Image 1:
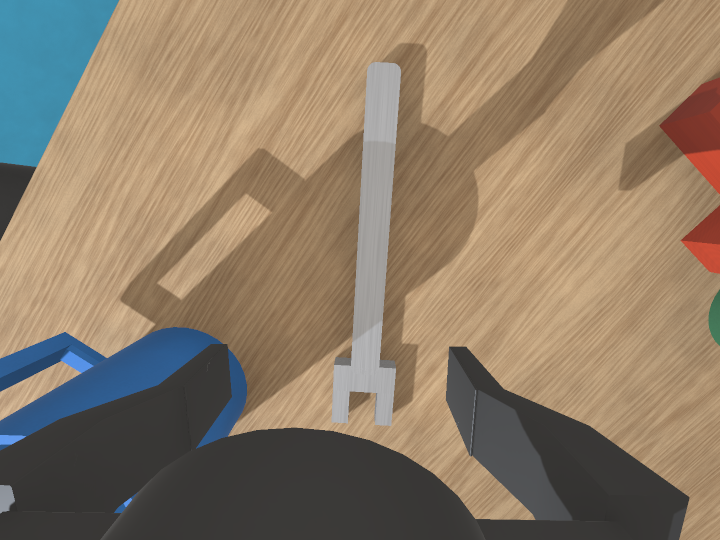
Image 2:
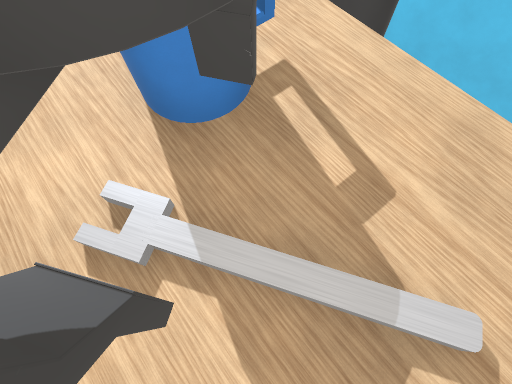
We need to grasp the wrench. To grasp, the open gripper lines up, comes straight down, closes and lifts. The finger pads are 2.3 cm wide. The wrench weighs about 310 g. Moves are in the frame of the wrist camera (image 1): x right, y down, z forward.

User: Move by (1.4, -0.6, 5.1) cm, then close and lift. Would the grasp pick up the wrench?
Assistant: No

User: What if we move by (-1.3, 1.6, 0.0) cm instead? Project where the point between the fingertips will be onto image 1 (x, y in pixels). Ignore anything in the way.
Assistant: (306, 411)

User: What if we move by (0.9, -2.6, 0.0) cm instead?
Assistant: (359, 305)

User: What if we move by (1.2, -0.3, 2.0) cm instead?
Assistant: (367, 350)
